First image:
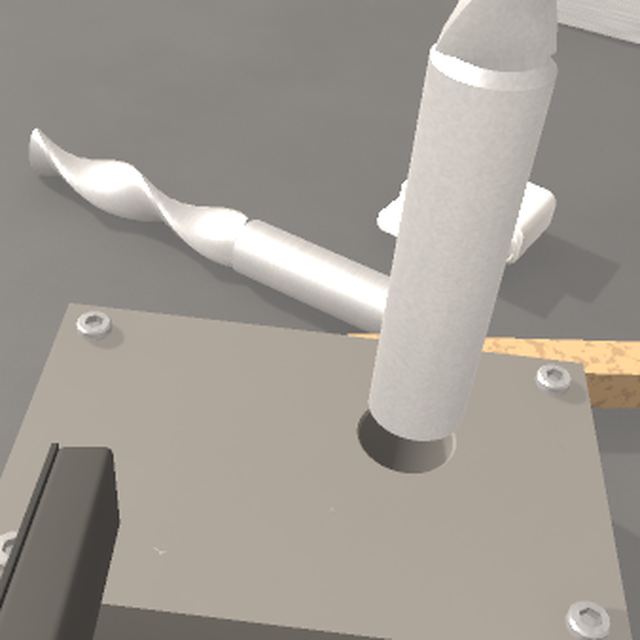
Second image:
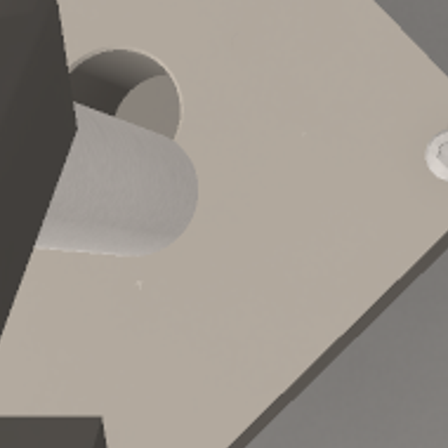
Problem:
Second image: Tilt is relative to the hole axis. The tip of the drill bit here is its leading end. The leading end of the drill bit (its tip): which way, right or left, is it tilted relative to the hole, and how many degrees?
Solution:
Right, 2°

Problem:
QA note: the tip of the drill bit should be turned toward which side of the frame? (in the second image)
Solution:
Left

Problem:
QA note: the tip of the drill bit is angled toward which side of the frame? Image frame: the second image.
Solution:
Right

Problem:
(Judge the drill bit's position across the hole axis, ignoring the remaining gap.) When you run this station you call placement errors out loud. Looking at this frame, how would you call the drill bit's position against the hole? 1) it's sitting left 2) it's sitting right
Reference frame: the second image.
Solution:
2

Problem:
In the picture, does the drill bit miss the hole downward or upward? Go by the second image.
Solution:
It misses downward in the picture.

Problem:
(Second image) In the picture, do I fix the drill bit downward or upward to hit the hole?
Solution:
Fix it upward in the picture.

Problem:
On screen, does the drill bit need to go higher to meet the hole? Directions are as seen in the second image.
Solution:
Yes
